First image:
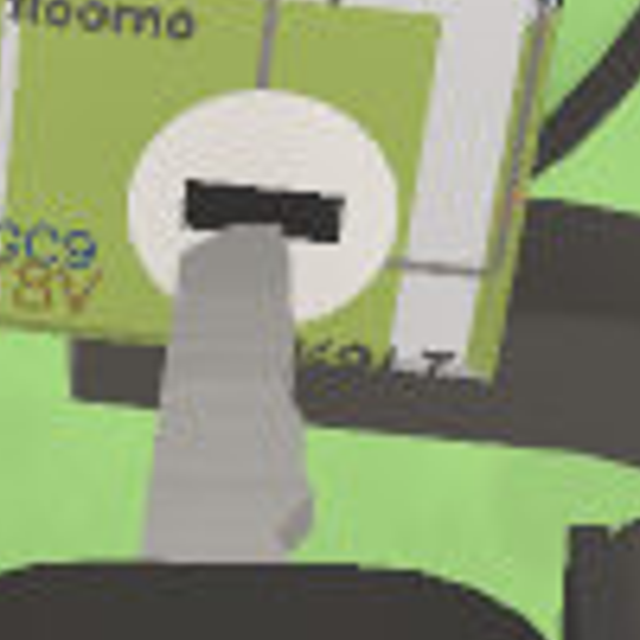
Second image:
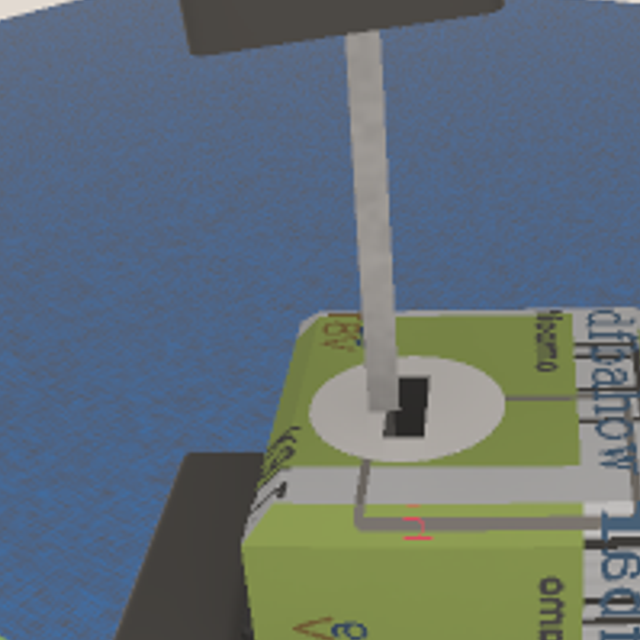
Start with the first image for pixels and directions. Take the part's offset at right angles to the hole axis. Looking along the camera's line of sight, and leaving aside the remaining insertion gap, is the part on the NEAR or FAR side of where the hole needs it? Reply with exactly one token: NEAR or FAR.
FAR

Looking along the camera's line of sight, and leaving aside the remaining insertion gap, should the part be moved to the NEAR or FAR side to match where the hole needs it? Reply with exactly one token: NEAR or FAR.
NEAR

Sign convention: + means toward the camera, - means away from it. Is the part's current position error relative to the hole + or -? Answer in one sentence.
The error is -.

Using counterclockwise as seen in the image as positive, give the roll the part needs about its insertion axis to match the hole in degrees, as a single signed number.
-8

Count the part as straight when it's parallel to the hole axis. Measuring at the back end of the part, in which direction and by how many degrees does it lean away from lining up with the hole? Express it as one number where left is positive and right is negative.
+2°

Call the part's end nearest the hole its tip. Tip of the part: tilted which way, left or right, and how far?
2° to the right

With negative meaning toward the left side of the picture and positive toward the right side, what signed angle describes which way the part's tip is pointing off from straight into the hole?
+2°
